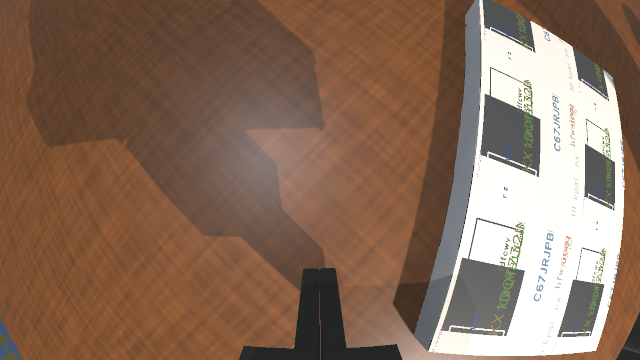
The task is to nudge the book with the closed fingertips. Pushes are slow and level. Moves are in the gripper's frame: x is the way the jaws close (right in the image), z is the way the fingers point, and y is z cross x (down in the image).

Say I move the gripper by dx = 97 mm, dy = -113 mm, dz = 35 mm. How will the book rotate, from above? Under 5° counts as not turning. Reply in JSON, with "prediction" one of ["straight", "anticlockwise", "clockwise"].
{"prediction": "clockwise"}
